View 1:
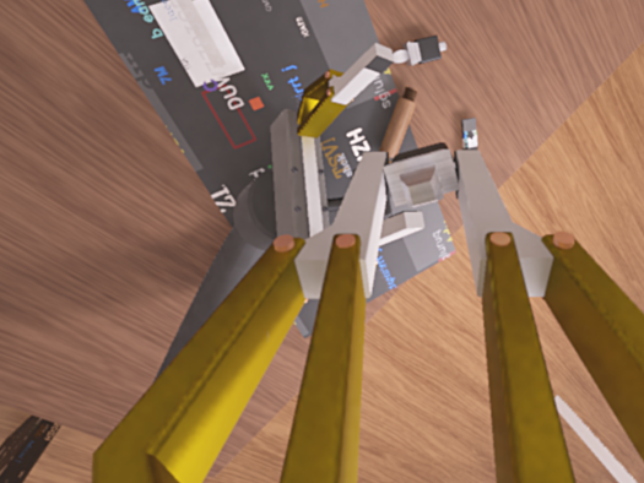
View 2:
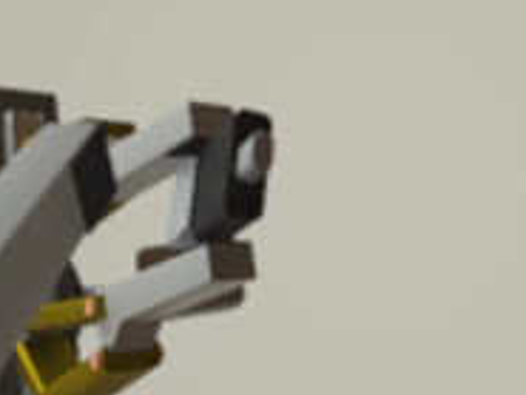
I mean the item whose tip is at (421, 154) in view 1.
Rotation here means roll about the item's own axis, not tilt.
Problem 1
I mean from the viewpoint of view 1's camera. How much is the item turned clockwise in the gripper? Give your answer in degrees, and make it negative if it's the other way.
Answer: -14
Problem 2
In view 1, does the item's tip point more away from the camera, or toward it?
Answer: away
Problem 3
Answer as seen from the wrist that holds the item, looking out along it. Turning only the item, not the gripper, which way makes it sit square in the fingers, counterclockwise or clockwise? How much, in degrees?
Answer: clockwise, 14°
